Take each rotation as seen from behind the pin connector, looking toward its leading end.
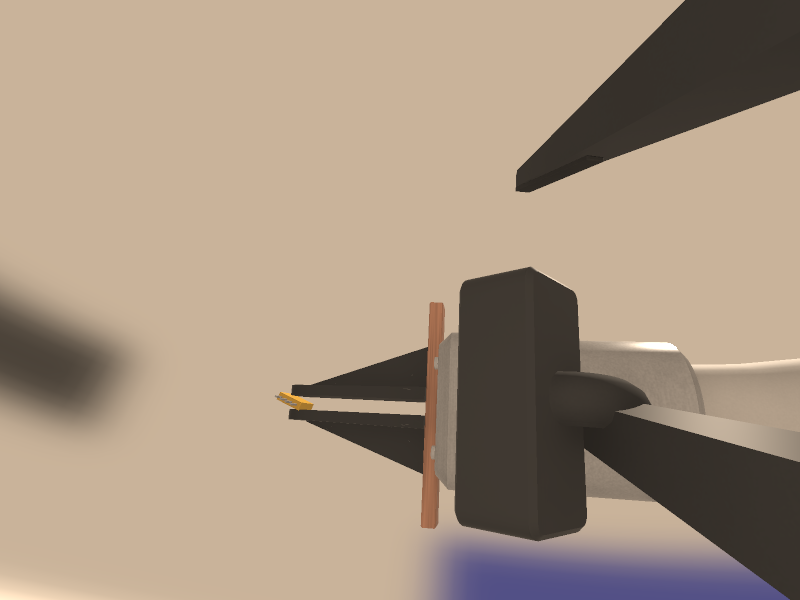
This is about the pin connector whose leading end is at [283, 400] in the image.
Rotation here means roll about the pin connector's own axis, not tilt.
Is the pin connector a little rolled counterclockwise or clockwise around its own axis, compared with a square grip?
Counterclockwise

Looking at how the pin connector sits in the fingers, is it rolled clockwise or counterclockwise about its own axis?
Counterclockwise
